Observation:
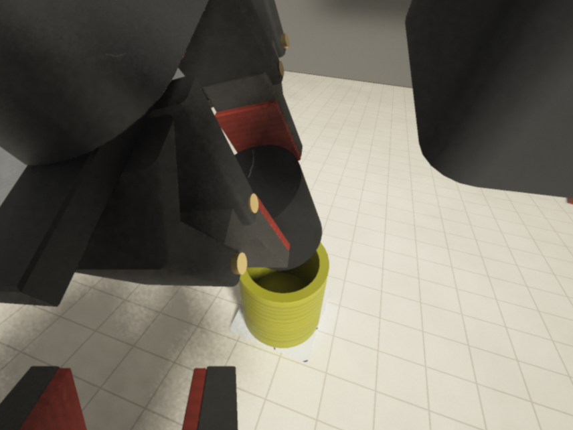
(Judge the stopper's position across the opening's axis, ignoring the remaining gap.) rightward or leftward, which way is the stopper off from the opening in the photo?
rightward
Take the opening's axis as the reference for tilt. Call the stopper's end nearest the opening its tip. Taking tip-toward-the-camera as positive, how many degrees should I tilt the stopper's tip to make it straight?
10 degrees
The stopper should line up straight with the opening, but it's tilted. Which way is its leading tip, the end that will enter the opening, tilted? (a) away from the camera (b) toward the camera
a
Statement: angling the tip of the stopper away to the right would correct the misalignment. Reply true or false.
false
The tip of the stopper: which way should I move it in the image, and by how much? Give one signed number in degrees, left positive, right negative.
19°
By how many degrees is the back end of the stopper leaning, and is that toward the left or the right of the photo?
19°, toward the left.
